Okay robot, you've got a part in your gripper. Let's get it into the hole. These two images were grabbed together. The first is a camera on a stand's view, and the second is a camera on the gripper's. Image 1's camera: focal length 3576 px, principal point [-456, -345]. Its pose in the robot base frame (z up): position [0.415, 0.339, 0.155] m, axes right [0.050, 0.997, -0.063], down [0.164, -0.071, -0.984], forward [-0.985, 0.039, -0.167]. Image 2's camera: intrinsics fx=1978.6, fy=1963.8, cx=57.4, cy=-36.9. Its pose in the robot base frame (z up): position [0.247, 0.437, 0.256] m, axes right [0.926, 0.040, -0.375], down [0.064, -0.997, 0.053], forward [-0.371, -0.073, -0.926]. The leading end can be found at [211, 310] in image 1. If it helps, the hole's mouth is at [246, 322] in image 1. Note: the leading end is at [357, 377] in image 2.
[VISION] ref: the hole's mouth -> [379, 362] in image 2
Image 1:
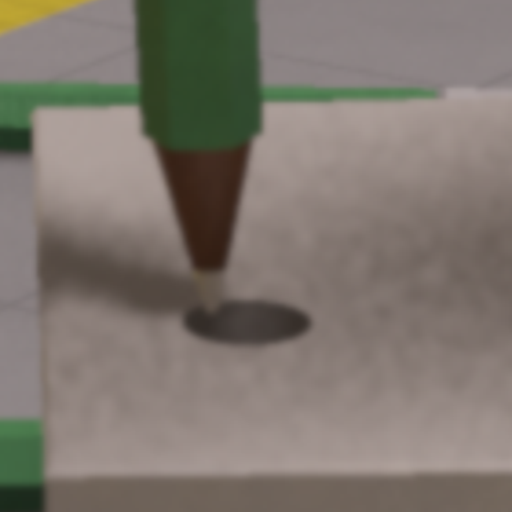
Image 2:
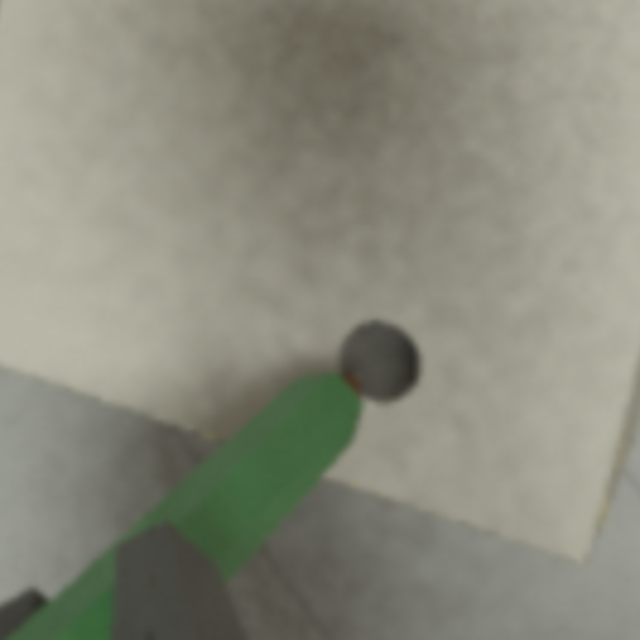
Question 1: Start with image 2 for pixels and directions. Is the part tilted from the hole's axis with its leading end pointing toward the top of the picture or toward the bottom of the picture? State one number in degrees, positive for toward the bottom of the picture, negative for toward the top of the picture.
-0.7
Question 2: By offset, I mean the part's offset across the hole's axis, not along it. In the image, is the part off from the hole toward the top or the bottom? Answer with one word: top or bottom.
bottom
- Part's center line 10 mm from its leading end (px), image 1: [203, 153]
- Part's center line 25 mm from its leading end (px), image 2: [279, 455]
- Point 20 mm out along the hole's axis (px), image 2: [326, 419]
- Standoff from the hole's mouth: 0 mm
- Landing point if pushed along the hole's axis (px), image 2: [357, 376]
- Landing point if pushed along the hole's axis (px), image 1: [211, 313]
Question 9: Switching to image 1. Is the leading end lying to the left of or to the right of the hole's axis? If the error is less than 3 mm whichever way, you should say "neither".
neither
